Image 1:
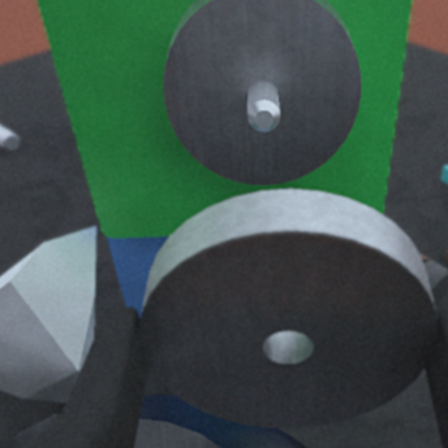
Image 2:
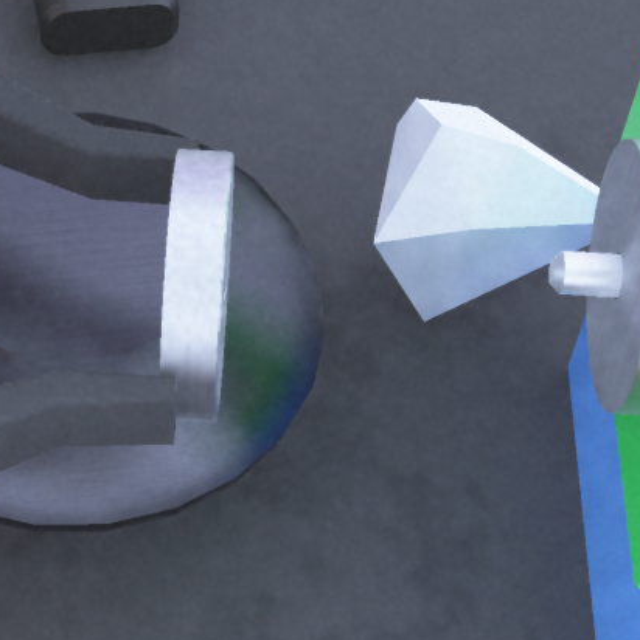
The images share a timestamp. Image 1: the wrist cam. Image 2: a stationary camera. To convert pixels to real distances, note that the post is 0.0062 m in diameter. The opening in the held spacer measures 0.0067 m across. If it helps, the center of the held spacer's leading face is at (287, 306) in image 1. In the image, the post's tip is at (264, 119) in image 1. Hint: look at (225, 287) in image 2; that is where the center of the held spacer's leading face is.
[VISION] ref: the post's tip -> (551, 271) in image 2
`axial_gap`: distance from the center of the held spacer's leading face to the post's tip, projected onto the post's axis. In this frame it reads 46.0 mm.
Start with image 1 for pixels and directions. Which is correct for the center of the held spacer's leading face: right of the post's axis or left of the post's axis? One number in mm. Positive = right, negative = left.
1.7
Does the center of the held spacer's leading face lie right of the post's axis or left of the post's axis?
right
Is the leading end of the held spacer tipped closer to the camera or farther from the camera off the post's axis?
closer
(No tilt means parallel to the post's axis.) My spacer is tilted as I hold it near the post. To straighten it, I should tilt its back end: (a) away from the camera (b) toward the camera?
b
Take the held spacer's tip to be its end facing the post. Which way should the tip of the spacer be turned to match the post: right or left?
Left
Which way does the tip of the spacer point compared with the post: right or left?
Right
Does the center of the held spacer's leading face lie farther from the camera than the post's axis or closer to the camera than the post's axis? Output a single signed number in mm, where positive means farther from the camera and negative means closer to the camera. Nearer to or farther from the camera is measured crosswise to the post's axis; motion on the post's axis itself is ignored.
5.8
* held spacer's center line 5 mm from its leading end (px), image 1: (287, 331)
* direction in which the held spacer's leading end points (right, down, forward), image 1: [0.00, -0.76, 0.64]
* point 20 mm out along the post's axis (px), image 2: (410, 263)
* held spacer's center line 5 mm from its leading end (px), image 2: (191, 285)
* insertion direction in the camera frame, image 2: [1.00, 0.06, -0.03]
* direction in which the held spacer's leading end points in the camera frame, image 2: [0.99, 0.06, -0.09]
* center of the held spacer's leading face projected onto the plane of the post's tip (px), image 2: (544, 306)
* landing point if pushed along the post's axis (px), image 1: (275, 147)
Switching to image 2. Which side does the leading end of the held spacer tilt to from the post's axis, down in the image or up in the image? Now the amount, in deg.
0°
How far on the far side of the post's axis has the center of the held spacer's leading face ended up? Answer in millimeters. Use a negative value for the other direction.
3.2
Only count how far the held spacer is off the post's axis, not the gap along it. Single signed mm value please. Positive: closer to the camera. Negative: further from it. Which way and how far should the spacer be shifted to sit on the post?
3.2
